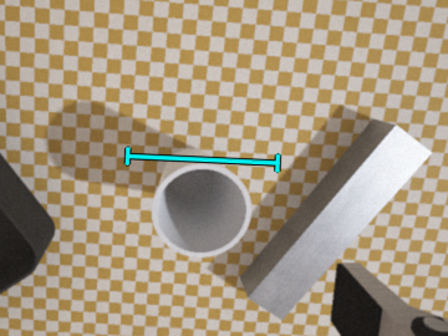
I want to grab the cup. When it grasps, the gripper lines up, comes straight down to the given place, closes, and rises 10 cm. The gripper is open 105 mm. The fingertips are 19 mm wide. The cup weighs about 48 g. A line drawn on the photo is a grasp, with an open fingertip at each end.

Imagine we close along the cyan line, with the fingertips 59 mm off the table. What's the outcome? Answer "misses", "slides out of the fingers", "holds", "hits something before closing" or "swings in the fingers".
slides out of the fingers
